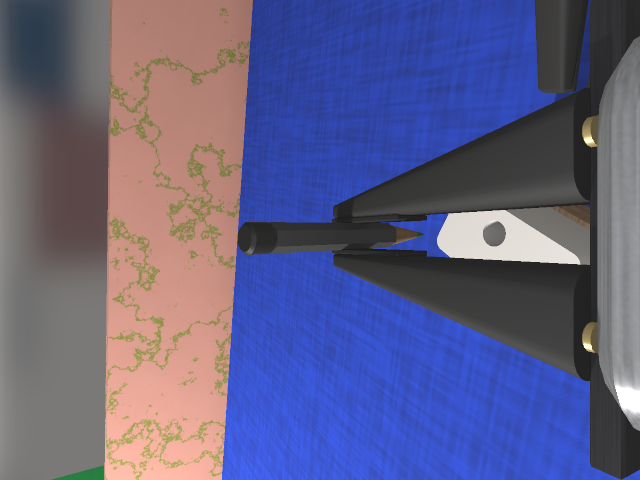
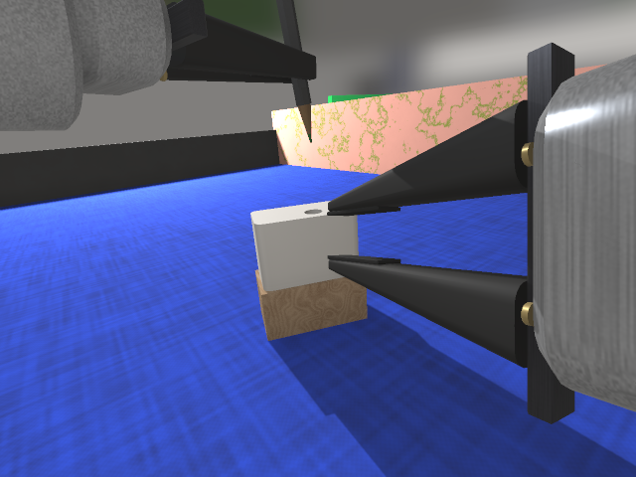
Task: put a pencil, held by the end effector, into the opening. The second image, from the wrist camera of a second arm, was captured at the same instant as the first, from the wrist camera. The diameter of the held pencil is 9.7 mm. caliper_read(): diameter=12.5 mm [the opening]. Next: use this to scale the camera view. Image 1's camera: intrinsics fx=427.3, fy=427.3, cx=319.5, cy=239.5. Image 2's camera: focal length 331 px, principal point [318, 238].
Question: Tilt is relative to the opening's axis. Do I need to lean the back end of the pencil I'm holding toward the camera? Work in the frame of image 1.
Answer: No.
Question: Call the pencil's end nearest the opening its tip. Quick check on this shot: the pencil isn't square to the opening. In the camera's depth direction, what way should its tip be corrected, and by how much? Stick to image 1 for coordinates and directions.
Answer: Toward the camera, 8°
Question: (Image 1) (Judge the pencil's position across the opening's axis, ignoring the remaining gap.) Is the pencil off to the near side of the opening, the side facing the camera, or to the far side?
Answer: far
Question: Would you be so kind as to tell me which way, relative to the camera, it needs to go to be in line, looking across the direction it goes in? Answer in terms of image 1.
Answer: Toward the camera
